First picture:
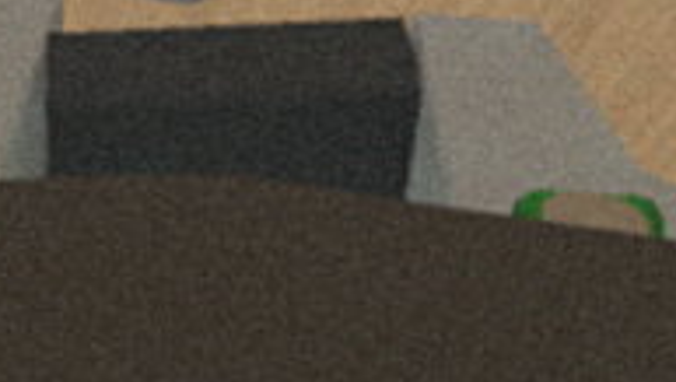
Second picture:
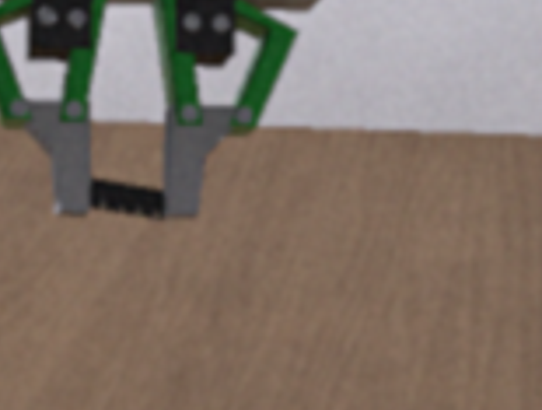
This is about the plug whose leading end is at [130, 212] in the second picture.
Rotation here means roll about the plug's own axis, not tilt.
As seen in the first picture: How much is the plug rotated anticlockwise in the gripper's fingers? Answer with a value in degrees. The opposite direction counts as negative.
8.3
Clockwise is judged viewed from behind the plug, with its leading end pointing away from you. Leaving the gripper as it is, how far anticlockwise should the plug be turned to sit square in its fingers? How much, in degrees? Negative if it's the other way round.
-8.3
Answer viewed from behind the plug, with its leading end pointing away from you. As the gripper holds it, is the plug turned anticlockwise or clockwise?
Anticlockwise
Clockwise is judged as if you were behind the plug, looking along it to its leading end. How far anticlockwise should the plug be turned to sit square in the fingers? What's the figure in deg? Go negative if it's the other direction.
-8.3
